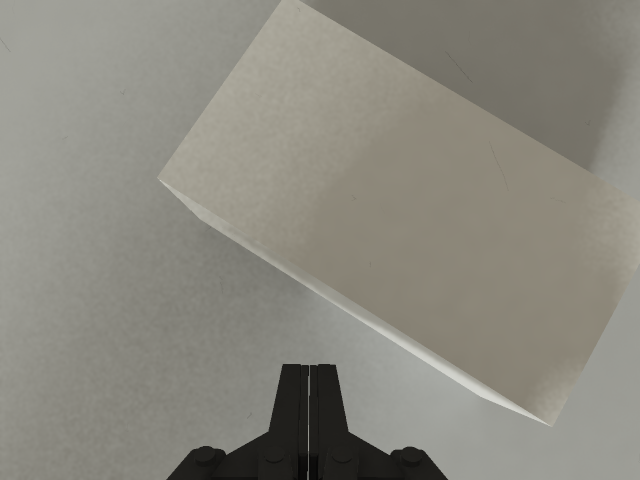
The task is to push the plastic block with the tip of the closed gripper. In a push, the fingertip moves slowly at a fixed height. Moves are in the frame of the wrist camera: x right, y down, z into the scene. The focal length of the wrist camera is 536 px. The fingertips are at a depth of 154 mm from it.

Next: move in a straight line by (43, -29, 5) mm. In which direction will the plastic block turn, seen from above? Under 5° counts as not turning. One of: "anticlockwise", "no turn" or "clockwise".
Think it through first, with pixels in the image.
The push goes from (309, 382) to (453, 281).
In the image, it goes mostly right.
The center of mass is at (394, 218). Projected to the push's height, it's at (399, 212).
The push's line passes below the center of mass.
Pushing right, below the center of mass, turns it counterclockwise.
Answer: anticlockwise
